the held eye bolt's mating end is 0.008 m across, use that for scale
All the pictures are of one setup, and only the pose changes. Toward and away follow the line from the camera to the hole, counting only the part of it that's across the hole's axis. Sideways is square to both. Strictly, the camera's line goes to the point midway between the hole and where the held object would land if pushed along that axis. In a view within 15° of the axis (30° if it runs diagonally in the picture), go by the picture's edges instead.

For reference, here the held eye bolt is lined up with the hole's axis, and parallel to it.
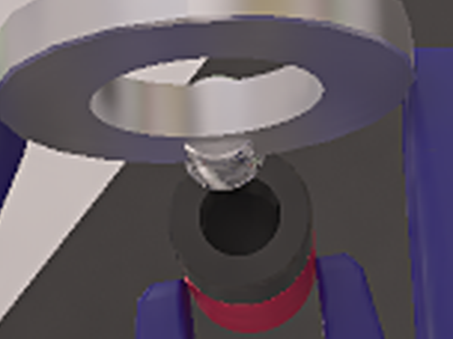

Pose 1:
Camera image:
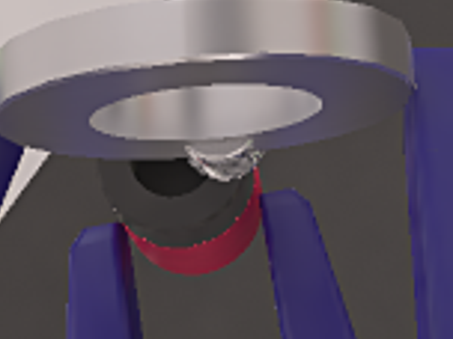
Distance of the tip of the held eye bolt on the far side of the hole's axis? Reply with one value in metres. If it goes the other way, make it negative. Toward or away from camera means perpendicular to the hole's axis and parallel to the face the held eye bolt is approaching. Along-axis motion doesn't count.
-0.0031
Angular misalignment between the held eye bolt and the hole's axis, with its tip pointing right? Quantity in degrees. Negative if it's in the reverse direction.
1
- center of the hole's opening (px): x=173, y=153
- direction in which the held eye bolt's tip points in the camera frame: [-0.02, 0.40, 0.92]
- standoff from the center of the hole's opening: 0.0087 m

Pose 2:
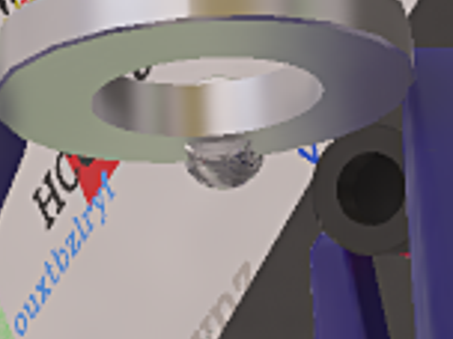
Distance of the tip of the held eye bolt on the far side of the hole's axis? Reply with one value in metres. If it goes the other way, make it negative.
0.0015
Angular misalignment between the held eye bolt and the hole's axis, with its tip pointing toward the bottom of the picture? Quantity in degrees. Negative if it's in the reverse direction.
16
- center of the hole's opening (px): x=370, y=188
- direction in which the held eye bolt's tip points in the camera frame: [-0.02, 0.49, 0.87]
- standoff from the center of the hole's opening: 0.0447 m

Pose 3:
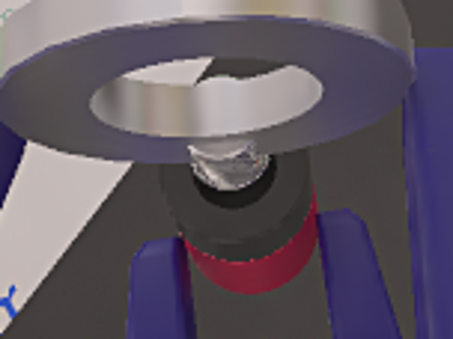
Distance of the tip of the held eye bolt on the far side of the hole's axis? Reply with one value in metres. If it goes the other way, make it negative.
-0.0026
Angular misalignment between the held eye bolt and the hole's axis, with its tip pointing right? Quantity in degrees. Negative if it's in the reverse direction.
0
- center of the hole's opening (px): x=234, y=166
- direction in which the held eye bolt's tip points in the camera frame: [0.00, 0.49, 0.87]
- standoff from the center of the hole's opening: 0.0136 m

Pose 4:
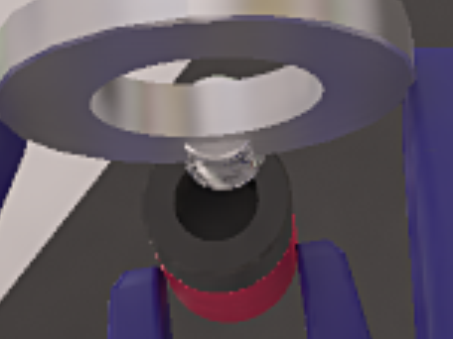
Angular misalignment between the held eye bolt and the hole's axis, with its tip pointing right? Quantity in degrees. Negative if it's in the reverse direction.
0
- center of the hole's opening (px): x=216, y=198
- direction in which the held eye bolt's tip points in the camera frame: [-0.02, 0.49, 0.87]
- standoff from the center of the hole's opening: 0.0156 m
